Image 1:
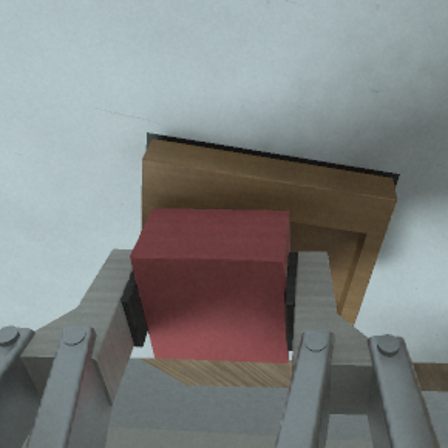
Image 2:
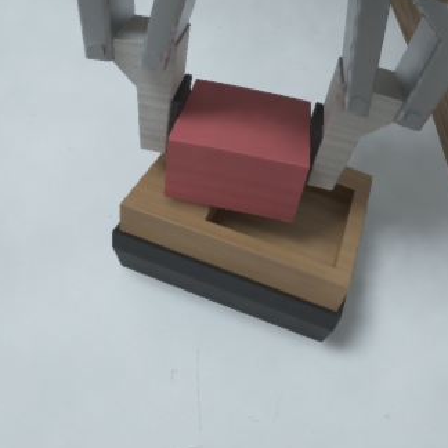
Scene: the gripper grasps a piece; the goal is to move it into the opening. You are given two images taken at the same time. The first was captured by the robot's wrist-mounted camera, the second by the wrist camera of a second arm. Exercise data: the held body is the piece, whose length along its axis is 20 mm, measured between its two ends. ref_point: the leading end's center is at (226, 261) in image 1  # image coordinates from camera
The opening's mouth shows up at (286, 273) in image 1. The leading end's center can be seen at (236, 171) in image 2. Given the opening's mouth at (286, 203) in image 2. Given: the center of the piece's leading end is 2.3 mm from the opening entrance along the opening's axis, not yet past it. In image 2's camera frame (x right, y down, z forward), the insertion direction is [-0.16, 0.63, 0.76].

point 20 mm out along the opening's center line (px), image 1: (283, 326)
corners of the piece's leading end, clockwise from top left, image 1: (152, 207), (289, 210), (292, 308), (172, 304)
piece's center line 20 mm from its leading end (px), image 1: (213, 314)
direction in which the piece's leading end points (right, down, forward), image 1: [0.07, -0.54, 0.84]
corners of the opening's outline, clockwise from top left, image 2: (246, 150), (355, 190), (335, 268), (204, 219)
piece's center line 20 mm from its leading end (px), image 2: (247, 116)
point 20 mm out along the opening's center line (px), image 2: (303, 150)
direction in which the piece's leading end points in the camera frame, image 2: [-0.14, 0.64, 0.76]
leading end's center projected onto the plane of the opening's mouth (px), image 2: (235, 177)
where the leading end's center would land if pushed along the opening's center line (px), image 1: (227, 255)
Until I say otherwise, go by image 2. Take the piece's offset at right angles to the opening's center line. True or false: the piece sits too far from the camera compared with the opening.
True
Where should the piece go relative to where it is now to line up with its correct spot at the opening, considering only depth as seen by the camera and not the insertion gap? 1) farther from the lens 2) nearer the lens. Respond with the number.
2
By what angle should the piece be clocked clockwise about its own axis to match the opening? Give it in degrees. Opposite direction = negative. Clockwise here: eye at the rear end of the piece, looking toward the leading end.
11
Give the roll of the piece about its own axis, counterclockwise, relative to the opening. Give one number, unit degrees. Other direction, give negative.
11
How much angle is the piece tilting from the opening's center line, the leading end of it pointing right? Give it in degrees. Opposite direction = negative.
1
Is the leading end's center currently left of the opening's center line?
yes
